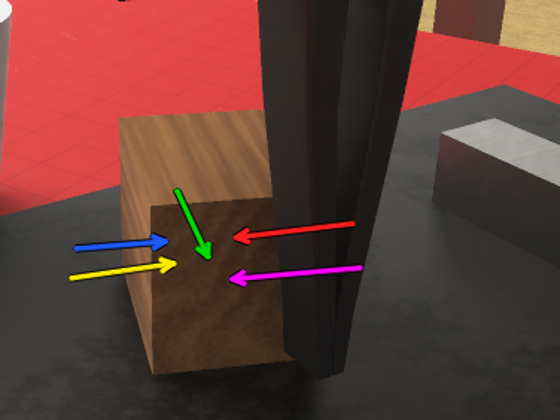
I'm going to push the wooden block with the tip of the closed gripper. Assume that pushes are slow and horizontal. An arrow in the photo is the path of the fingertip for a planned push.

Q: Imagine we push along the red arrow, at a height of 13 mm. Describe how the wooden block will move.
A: It slides, and turns counterclockwise by about 25° (seen from above).

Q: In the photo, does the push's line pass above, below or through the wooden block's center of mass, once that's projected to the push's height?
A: Above it

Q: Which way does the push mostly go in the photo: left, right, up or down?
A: left

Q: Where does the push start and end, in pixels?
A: From [352, 223] to [236, 237]
